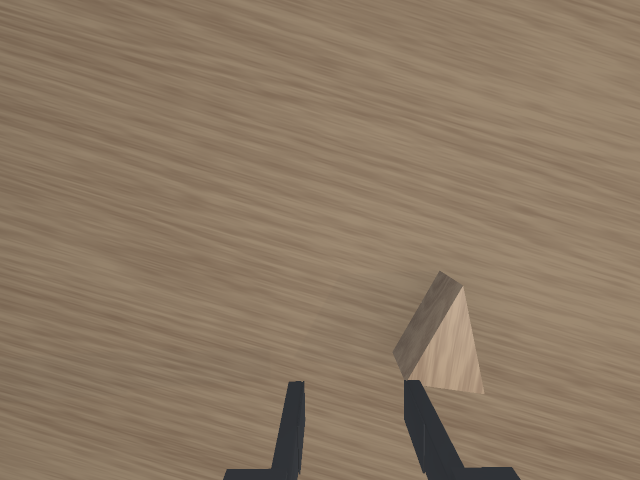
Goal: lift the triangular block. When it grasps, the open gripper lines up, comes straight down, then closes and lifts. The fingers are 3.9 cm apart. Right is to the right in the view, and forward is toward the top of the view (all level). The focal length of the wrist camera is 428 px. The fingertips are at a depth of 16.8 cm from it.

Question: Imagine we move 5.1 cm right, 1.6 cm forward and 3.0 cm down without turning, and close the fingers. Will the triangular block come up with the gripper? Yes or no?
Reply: No
